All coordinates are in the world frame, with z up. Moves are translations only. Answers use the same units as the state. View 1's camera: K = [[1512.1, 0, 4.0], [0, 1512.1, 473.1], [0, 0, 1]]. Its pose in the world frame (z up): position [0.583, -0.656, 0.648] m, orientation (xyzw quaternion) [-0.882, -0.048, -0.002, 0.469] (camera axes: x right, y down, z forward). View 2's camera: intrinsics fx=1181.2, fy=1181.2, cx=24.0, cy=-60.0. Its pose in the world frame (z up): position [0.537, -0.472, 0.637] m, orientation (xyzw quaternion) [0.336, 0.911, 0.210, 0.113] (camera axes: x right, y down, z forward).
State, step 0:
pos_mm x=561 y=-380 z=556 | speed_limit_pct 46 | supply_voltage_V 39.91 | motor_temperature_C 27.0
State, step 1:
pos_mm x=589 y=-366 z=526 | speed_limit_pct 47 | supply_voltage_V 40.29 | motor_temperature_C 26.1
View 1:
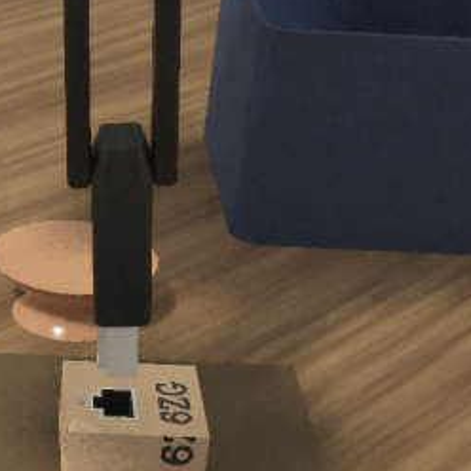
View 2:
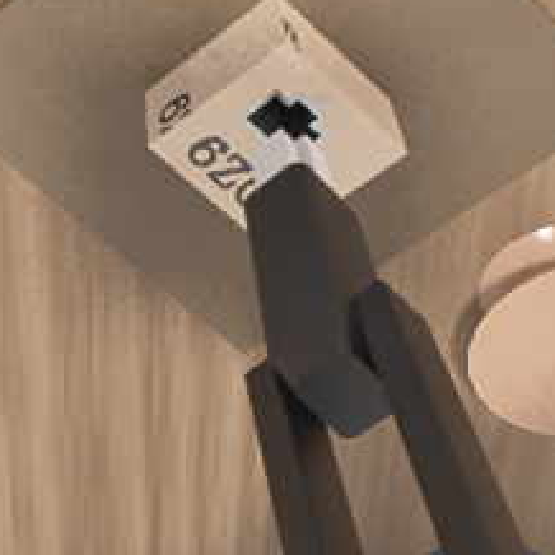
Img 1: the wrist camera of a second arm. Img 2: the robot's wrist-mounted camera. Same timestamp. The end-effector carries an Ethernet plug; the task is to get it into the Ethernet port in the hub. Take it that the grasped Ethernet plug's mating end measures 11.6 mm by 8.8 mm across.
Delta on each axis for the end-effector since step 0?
x=28 y=14 z=-30
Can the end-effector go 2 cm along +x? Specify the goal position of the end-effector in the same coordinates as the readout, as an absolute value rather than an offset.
x=609 y=-366 z=526
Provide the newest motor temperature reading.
26.1 C
